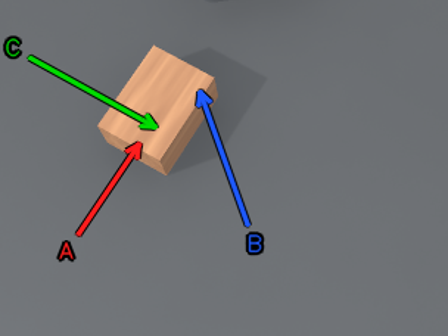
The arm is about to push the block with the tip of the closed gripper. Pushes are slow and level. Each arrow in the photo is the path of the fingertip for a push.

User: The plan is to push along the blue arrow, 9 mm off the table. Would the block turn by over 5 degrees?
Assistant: Yes
